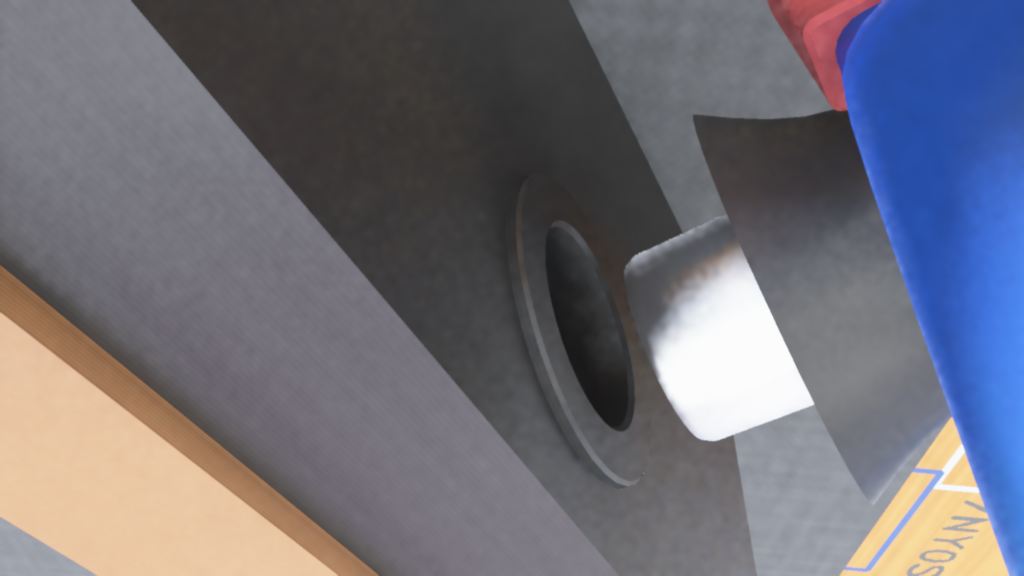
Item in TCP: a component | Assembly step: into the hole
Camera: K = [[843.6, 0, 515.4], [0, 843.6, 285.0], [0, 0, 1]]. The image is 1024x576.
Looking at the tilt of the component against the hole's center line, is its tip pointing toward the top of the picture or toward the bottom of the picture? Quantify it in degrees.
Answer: Down, 6 deg

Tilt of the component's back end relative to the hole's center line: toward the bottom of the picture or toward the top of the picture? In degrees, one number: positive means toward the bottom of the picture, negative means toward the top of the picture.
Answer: -6

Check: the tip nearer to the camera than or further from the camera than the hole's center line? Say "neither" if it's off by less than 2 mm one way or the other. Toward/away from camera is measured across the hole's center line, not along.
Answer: Further

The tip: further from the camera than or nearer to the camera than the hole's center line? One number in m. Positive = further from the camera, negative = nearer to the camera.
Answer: 0.005
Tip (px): (667, 349)
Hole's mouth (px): (593, 323)
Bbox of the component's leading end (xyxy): [624, 264, 708, 439]
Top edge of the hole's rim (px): (562, 225)
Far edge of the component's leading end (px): (683, 342)
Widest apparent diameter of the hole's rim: 210 px
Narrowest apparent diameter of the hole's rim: 59 px
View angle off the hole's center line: 74 deg
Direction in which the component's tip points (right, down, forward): [-0.85, 0.40, 0.33]
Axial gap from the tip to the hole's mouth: 0.006 m
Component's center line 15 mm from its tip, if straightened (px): (806, 309)
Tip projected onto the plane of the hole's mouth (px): (619, 363)
